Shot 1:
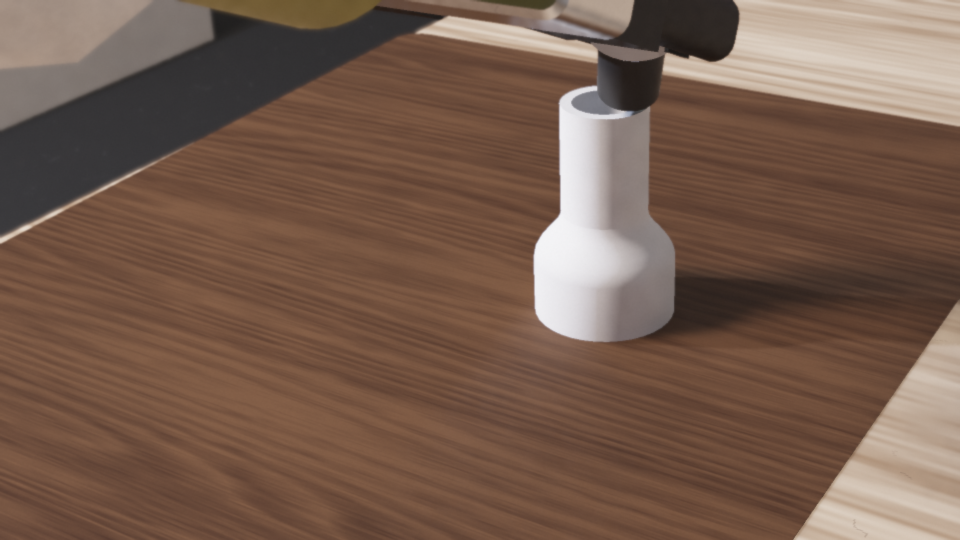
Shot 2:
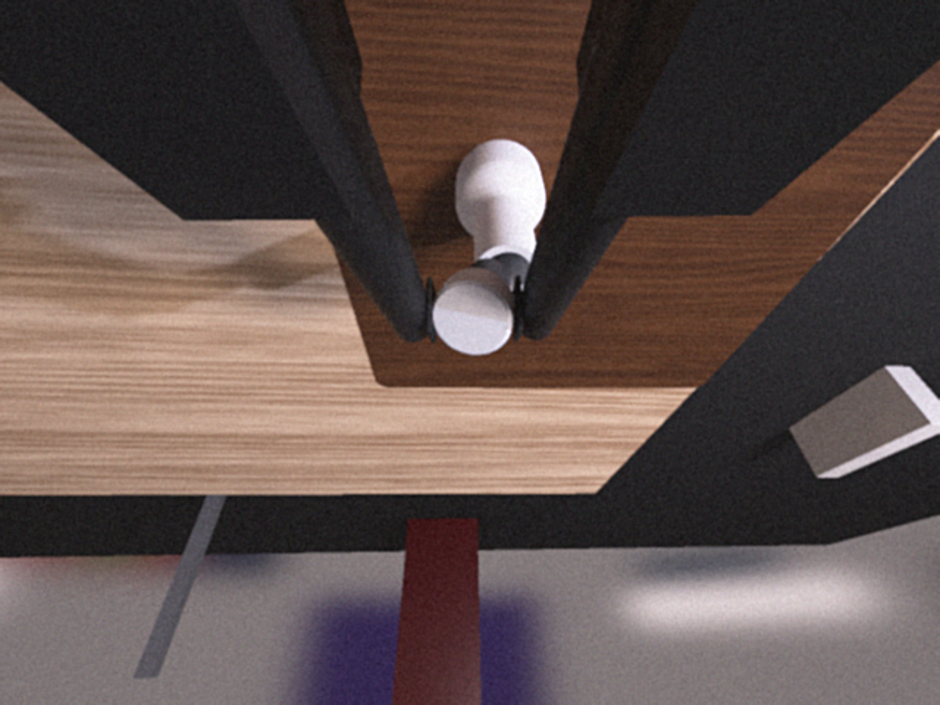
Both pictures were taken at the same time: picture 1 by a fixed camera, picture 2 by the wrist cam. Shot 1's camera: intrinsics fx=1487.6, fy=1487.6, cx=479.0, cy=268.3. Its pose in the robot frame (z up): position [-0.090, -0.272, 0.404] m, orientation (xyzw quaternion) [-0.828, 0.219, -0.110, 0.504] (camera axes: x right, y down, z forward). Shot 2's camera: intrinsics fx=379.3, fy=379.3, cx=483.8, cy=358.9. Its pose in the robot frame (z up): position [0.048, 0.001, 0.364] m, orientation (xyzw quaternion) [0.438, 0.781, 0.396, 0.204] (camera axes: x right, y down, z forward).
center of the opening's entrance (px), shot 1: [604, 102]
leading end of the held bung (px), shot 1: [628, 89]
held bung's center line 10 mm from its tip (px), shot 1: [630, 63]
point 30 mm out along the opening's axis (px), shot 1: [604, 0]
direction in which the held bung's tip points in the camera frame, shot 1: [0.02, 0.64, 0.77]
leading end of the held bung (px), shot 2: [488, 280]
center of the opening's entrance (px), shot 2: [507, 272]
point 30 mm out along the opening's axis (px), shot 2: [512, 328]
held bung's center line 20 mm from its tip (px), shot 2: [479, 301]
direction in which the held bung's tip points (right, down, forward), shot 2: [0.18, -0.55, 0.82]
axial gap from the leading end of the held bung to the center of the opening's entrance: 5 mm
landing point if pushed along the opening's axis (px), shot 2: [488, 271]
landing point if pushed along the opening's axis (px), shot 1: [628, 106]

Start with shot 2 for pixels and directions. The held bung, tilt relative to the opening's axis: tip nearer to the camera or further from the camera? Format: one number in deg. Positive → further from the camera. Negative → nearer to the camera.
20

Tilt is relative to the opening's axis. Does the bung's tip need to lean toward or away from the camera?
It needs to lean toward the camera.

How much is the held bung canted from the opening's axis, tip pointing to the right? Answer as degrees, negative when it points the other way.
10

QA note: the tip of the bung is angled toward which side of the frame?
Right

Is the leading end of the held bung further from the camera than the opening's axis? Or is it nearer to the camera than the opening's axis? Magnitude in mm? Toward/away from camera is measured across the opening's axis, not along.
1 mm nearer

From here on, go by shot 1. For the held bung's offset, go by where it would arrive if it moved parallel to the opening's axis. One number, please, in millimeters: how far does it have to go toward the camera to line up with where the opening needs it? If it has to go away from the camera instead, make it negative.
-4 mm

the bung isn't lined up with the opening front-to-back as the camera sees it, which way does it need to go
back, away from the camera

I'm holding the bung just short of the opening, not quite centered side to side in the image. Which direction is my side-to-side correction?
Leftward.

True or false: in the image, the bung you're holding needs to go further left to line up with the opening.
True
